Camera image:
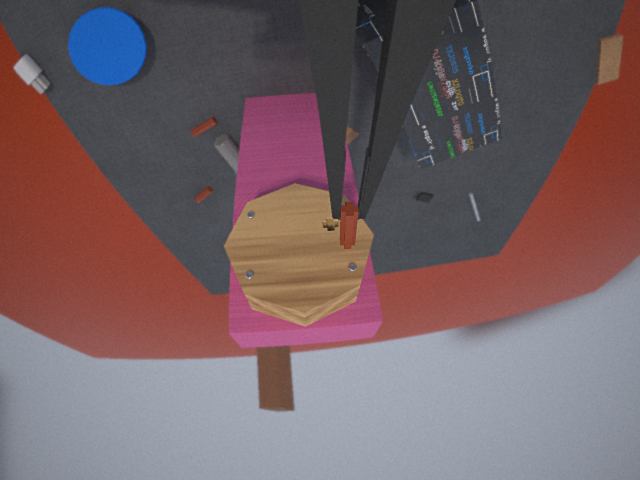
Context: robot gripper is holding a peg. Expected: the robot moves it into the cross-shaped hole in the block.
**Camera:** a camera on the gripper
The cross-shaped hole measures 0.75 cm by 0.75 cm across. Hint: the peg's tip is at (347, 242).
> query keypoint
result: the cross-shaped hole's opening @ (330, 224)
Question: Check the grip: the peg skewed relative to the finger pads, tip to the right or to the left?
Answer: right
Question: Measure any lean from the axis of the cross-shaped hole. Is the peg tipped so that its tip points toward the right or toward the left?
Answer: Its tip points toward the right.
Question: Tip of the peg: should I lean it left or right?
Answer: Left.
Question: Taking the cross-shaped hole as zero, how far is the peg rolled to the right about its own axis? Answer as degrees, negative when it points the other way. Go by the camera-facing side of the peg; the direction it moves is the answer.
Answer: -5.3
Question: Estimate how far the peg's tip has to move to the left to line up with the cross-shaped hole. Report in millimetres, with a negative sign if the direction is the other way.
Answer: 9
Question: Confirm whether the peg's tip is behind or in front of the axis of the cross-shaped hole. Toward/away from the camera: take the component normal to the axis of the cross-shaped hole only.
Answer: in front
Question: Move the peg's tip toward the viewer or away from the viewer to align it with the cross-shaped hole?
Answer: away
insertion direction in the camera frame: [-0.01, 0.53, 0.85]
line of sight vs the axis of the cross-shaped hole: 35.1°
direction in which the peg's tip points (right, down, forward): [0.04, 0.53, 0.85]
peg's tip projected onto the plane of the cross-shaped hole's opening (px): (347, 244)
